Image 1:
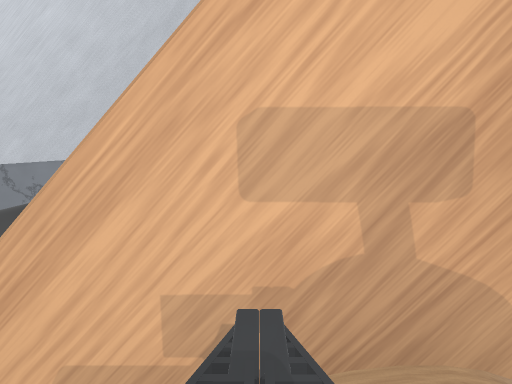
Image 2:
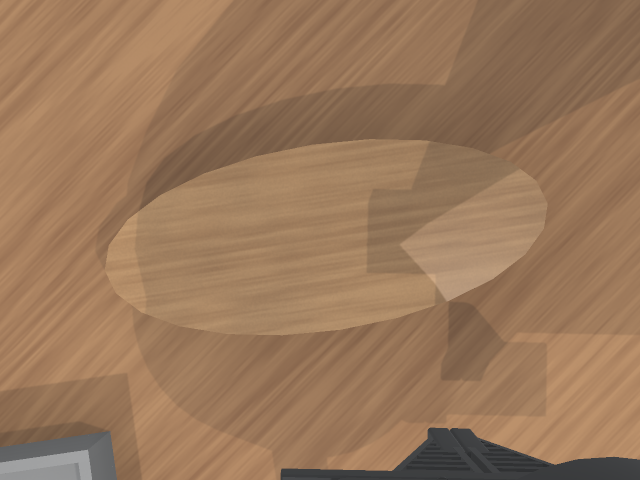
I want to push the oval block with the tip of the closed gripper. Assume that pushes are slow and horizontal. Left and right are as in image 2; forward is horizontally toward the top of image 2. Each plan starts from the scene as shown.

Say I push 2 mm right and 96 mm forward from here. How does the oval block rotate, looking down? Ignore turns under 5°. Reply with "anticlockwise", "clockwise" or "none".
anticlockwise

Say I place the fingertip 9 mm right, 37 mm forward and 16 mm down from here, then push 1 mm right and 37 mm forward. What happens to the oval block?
It slides, and turns counterclockwise by about 20° (seen from above).

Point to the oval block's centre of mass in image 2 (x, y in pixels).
(326, 237)

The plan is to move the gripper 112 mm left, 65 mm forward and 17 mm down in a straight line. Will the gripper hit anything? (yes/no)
yes

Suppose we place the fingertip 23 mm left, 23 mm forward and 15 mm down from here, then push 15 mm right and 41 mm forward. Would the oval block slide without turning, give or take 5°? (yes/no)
no

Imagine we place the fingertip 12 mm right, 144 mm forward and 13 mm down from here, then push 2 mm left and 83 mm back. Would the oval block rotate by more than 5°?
Yes

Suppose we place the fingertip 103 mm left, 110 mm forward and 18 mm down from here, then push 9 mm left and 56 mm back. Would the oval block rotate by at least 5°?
Yes.
